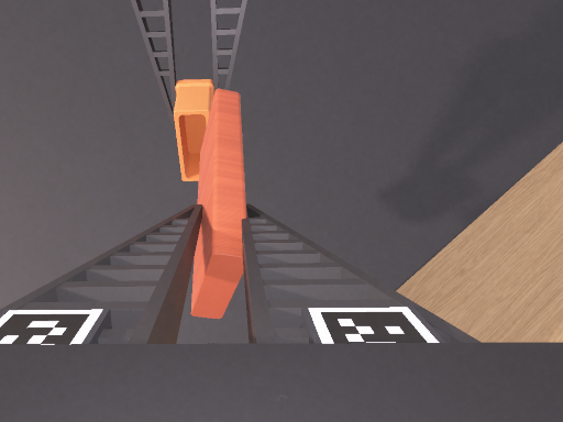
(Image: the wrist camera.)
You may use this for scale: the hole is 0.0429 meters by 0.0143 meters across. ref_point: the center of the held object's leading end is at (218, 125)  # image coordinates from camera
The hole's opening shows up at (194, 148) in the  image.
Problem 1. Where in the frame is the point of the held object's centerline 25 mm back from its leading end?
(218, 156)
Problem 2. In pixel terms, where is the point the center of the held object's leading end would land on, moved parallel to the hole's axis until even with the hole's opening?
(219, 117)
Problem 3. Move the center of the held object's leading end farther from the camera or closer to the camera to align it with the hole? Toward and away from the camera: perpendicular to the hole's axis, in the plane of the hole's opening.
Farther
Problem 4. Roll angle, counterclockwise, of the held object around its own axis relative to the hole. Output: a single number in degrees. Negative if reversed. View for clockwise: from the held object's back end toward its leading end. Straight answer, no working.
-15
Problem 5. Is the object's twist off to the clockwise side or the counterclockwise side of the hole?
clockwise
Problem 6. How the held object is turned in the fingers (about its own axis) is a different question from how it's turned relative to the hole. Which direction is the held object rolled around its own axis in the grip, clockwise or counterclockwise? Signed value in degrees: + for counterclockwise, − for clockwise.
-15
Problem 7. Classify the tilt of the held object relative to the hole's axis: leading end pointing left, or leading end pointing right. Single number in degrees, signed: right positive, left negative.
-1
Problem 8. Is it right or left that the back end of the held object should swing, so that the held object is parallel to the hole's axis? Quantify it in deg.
1° left
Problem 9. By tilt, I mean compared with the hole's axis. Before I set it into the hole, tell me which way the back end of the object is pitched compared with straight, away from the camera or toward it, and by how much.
Away from the camera by 3°
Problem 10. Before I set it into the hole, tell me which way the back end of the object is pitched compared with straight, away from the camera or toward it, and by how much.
Away from the camera by 3°
